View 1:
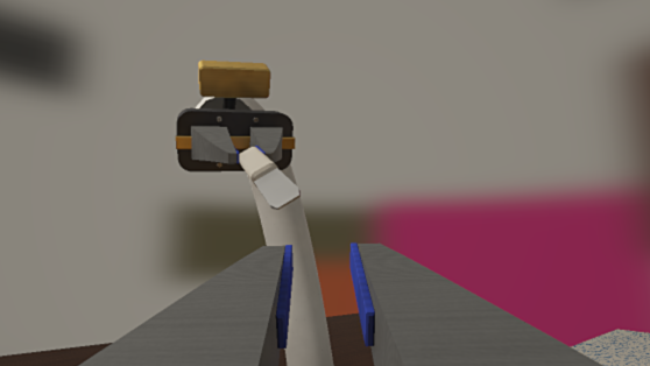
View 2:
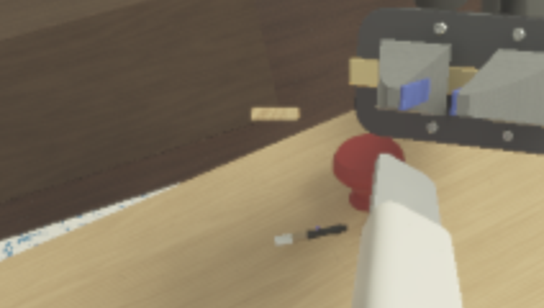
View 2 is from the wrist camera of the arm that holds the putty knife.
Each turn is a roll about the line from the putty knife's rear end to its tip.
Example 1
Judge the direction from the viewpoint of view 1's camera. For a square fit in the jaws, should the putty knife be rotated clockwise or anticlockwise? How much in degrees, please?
clockwise, 30.2°

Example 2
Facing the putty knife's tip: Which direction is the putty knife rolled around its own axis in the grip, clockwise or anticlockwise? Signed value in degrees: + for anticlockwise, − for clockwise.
30.2
